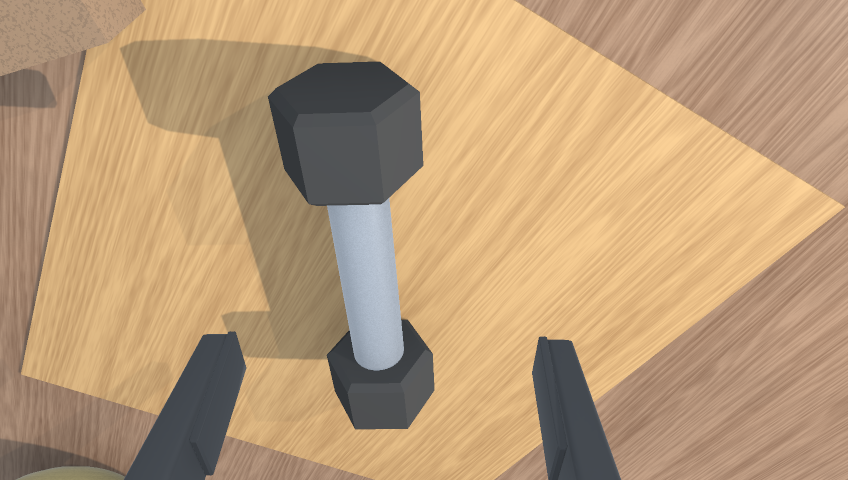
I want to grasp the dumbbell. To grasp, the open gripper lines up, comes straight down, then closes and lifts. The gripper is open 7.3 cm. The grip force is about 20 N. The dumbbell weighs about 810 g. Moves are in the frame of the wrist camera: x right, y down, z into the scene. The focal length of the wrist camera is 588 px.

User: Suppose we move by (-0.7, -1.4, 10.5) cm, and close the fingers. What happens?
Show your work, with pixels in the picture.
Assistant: Open fingertips: (301, 271) and (472, 273)
Their height above the table: 2.0 cm
Way in: clear.
The fingers overlap it by 1.4 cm from their tips.
Width at the pads: 2.4 cm
Once gripped, the pads press on it head-on.
Weight: about 810 g
Center of mass: (368, 273), 0.1 cm horizontally from the middle of where it's gripped
The pads can hold that.
Answer: It's held firmly, and lifts cleanly.

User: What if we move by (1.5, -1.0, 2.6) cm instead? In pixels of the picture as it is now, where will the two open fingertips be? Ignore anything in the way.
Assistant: (319, 300) and (569, 304)

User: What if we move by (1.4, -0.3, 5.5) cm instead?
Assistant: (332, 310) and (546, 314)

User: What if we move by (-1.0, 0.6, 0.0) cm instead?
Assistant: (200, 374) and (492, 379)

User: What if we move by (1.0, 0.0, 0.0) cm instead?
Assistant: (283, 349) and (576, 354)
